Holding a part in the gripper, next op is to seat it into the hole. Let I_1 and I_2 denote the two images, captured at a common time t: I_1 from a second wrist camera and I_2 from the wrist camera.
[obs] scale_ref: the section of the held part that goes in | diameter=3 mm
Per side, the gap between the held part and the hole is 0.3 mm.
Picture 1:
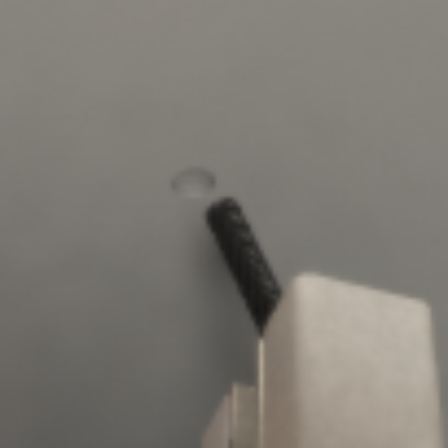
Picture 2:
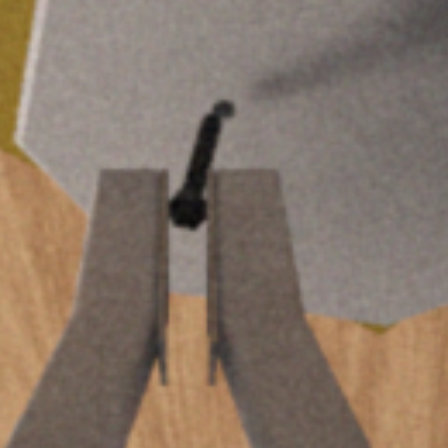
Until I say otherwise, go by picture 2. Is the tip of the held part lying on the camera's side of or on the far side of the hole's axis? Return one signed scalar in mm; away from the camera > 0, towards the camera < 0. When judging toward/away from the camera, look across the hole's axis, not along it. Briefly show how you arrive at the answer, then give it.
Picture 2: leading end at (211, 122), hole at (224, 110)
Picture 1: leading end at (221, 210), hole at (193, 183)
Let g be the gap along the axis, d the offset away from picture 2's camera, and s the offset to the right in picture 2
s ≈ -1.7 mm
In picture 2 it looks 1.6 mm out along the axis: 0.66 g + 0.75 d + 0.01 s = 1.6
In picture 1 it looks 2.4 mm out along the axis: 0.75 g - 0.22 d + 0.62 s = 2.4
Solving: g = 4.2 mm, d = -1.5 mm
So: -1.5
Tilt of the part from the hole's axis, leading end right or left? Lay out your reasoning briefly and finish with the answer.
Leading end at (211, 122)
20 mm back along its center line: (189, 204)
If it were straight, that would be at (214, 230)
The difference has a component of 23.7 px left
At about 8.12 px/mm, that's 23.7 / 8.12 = 2.9 mm
Its back end leans asin(2.9 / 20) = 8° that way, so its leading end points right
So: Right
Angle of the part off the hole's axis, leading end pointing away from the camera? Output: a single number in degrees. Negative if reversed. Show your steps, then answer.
Leading end at (211, 122)
20 mm back along its center line: (189, 204)
If it were straight, that would be at (214, 230)
The difference has a component of 23.2 px towards the camera
At about 5.58 px/mm, that's 23.2 / 5.58 = 4.2 mm
Its back end leans asin(4.2 / 20) = 12° that way, so its leading end points away from the camera
So: 12
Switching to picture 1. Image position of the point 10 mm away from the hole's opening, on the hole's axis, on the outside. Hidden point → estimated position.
(204, 280)
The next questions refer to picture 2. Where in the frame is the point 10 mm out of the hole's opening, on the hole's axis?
(225, 160)
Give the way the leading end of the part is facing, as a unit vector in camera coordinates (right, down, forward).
[0.15, -0.59, 0.79]
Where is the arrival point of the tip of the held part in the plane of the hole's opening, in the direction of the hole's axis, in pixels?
(211, 102)
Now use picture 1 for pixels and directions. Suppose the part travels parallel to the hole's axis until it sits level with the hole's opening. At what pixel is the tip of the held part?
(217, 171)
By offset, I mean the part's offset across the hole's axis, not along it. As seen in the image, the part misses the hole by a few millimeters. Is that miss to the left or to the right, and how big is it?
To the right, 2.0 mm
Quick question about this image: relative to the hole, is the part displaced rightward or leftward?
It's displaced rightward.
